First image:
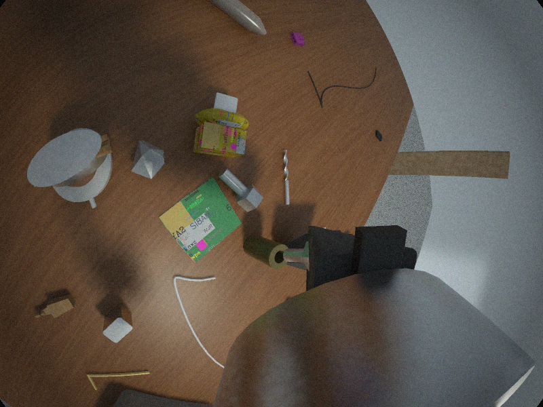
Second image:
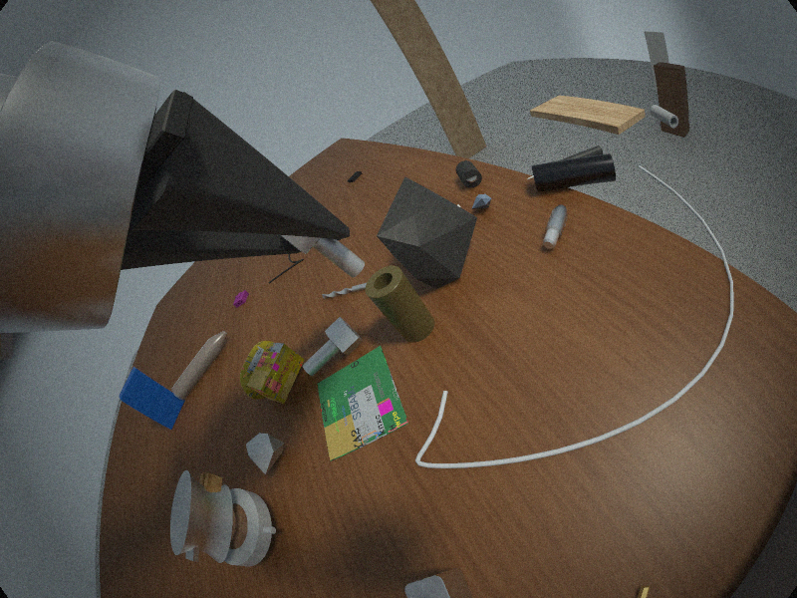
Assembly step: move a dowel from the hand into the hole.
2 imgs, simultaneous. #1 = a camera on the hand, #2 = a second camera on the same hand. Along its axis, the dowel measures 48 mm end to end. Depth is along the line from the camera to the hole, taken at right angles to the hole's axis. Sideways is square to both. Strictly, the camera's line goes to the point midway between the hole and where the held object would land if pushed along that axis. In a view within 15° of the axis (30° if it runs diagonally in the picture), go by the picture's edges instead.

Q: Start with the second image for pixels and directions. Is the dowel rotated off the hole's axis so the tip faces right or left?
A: Right

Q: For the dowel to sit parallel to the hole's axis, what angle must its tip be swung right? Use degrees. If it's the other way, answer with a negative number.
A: -12

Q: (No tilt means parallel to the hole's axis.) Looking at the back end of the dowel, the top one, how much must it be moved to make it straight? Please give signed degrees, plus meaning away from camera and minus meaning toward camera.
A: -9°
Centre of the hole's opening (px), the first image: (279, 257)
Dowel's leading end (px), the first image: (288, 255)
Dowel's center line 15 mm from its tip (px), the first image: (299, 255)
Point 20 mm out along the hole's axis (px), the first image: (293, 262)
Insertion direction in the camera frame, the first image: [-0.59, -0.07, 0.80]
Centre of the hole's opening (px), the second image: (382, 280)
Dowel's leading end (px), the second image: (357, 269)
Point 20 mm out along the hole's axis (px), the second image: (365, 258)
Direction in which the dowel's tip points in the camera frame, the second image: [0.68, 0.54, 0.50]
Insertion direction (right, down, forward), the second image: [0.47, 0.61, 0.64]
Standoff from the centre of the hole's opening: 16.0 mm
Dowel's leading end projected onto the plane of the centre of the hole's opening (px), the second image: (371, 286)
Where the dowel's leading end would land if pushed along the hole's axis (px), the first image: (277, 250)
